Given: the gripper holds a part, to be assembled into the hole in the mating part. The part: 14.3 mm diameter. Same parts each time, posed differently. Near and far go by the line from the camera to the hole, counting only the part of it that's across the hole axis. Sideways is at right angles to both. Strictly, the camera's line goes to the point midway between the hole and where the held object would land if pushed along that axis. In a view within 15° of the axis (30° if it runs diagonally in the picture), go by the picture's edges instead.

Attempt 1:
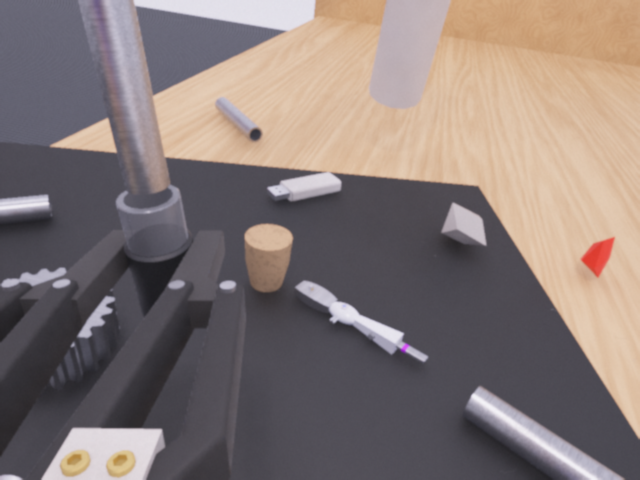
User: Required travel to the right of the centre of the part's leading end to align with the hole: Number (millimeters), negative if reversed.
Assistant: -1

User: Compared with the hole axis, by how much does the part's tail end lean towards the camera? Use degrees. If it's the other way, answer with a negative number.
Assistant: -3

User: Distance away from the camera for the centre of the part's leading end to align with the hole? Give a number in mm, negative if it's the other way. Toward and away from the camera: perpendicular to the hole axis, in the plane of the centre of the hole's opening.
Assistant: -2
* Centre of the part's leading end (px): [148, 185]
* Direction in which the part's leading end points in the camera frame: [0.02, 0.86, 0.51]

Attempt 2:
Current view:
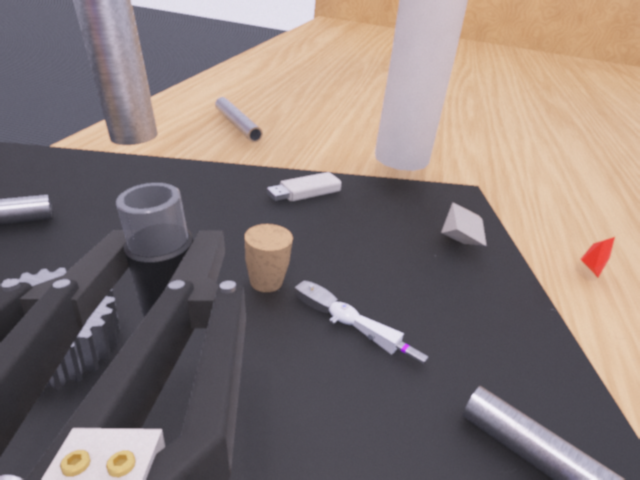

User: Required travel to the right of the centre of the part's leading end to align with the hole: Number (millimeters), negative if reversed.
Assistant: 0

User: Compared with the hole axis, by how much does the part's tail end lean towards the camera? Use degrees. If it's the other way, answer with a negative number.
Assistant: 0

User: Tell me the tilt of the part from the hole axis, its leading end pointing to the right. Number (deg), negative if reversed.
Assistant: 0

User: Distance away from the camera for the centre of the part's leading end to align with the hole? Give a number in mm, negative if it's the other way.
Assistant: 0
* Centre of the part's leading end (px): [134, 136]
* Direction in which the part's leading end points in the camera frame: [0.00, 0.83, 0.56]

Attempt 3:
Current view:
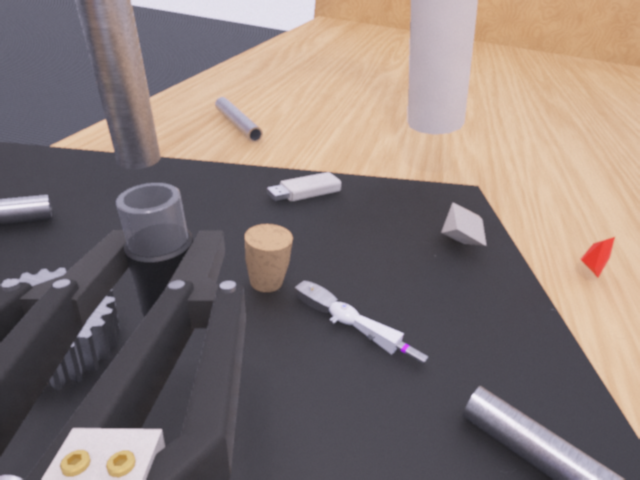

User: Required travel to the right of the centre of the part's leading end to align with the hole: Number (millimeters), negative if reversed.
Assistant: 0

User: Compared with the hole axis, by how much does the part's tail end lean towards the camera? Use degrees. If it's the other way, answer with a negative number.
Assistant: 6

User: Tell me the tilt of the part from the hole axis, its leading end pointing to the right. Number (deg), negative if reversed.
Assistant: 0

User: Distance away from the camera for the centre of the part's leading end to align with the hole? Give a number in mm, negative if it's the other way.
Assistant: -9
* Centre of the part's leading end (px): [138, 158]
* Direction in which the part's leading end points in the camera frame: [-0.05, 0.77, 0.63]

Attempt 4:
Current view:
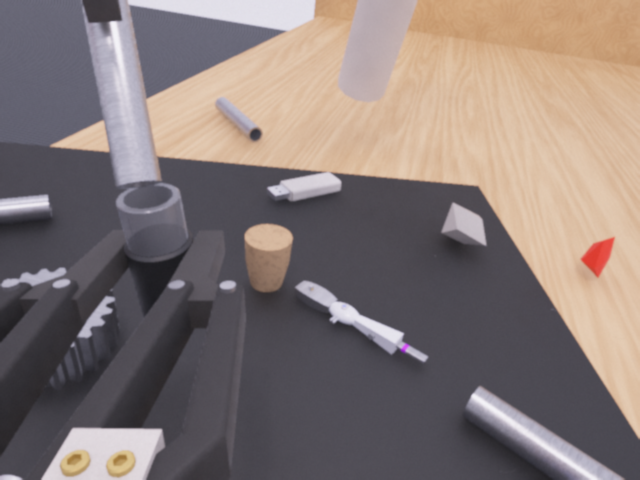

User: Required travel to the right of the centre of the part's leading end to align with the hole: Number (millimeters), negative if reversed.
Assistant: 2

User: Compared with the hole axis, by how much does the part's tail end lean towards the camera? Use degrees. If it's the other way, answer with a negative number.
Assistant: -34
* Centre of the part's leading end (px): [139, 184]
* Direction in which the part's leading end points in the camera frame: [0.18, 0.98, 0.02]

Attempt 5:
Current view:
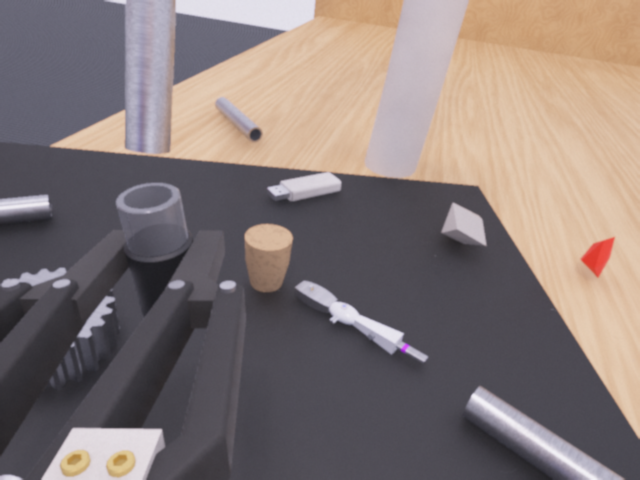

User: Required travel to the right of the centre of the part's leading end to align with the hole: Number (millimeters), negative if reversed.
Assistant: -3

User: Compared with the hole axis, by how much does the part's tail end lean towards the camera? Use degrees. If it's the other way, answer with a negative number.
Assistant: -12

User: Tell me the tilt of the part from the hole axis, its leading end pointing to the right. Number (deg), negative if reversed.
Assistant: -13

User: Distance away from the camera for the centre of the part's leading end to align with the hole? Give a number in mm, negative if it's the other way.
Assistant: -6
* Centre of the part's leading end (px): [147, 149]
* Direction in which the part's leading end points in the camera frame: [-0.14, 0.94, 0.31]

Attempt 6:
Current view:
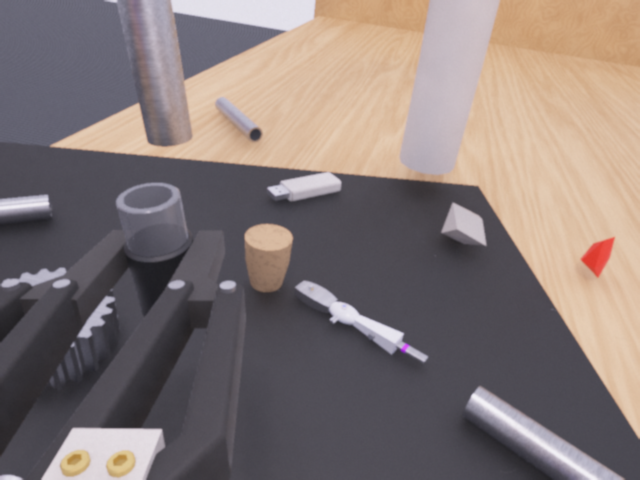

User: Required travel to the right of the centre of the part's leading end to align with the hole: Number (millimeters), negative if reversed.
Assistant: -11

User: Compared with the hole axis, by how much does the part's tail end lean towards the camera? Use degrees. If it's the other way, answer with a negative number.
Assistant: 0

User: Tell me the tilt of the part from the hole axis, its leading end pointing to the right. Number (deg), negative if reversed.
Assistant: 0

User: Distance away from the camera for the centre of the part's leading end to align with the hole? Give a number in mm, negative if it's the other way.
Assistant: 0
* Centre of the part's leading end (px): [170, 137]
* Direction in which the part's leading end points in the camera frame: [0.00, 0.83, 0.56]

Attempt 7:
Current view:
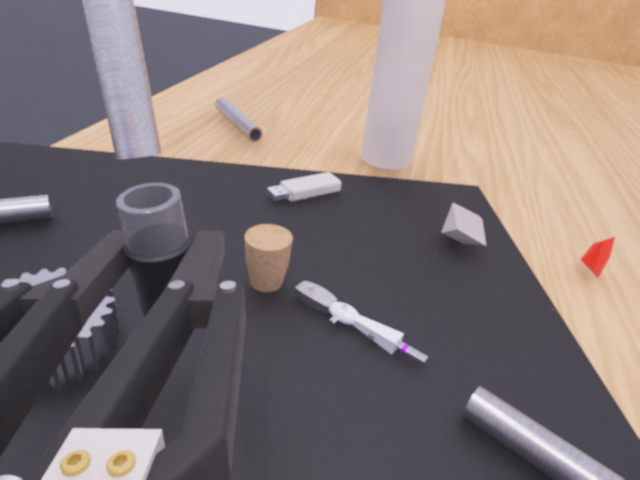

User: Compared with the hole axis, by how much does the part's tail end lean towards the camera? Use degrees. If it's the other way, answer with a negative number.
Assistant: -21

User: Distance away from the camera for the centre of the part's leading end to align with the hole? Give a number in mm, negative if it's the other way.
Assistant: -2
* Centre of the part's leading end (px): [139, 156]
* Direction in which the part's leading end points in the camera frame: [0.11, 0.97, 0.23]

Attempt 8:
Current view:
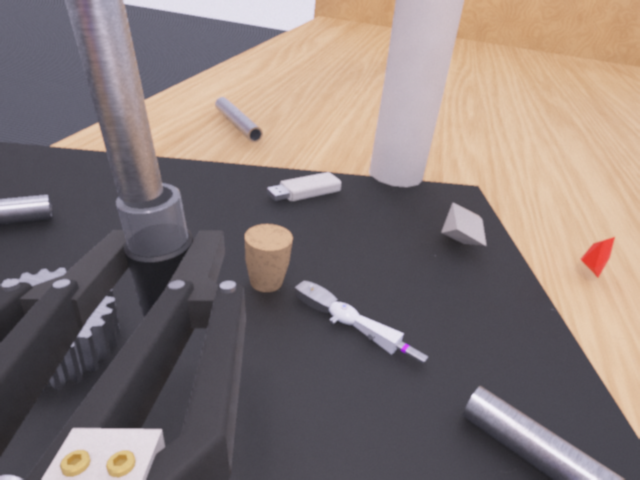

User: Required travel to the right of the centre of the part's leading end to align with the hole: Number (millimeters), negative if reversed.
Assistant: 2

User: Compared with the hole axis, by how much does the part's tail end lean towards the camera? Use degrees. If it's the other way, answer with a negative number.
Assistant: 0

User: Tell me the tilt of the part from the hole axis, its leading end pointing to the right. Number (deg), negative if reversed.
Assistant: 0
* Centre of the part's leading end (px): [141, 192]
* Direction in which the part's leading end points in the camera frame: [0.00, 0.83, 0.56]
